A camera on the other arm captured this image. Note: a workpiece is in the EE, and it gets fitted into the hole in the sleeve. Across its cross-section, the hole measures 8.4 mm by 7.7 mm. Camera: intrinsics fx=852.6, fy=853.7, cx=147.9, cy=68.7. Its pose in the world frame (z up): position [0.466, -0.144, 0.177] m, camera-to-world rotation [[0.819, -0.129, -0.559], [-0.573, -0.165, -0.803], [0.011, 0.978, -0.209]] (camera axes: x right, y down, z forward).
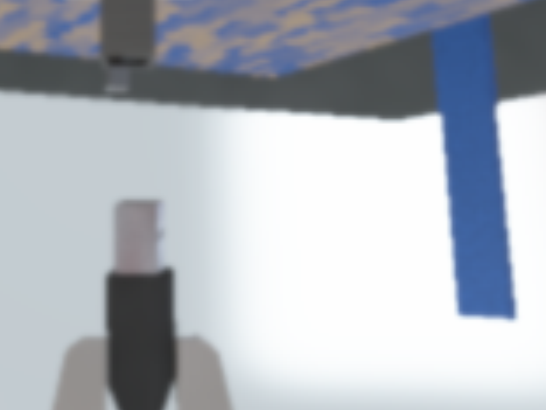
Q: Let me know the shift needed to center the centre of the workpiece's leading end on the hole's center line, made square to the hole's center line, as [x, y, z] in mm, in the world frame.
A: [-3.5, -1.3, 0.0]

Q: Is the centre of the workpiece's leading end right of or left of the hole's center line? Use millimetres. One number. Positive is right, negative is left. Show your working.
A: Tip at x=140, y=201, hole at x=128, y=62
Gap along the axis ≈ 25.8 mm
Pushed straight in, it lands at x=139, y=58
Its miss has a component of 11.0 px right
Scale that way ≈ 5.43 px/mm
Offset = 11.0 / 5.43 = 2.0 mm
Answer: +2.0

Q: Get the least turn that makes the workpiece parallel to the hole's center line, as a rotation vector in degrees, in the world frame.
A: [-8, 6, 0]

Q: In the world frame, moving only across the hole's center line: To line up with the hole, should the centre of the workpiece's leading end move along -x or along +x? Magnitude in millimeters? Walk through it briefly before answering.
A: Move right ≈ -2.0 mm, along [0.81, -0.59, 0.00]
Move farther from the camera ≈ 3.1 mm, along [-0.59, -0.81, 0.01]
x: -2.0 × 0.81 + 3.1 × -0.59 = -3.4 mm
Answer: -x, 3.4 mm

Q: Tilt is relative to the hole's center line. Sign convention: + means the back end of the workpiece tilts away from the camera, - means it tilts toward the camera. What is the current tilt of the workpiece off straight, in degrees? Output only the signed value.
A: +10

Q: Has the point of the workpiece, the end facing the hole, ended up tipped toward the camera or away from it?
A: Toward the camera

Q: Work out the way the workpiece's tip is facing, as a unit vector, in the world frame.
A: [0.09, 0.13, -0.99]

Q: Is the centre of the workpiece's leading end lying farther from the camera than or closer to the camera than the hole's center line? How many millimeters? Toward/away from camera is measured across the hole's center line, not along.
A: Unclear from this view: somewhere between 8.0 mm closer and 4.0 mm farther. A closer look or another angle would help.

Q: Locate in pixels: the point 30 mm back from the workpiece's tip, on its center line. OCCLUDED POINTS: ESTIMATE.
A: x=141, y=375

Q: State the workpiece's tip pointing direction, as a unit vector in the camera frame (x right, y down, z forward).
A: [-0.01, -1.00, 0.05]

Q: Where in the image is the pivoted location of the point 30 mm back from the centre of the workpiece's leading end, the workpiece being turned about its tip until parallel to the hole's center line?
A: x=141, y=381
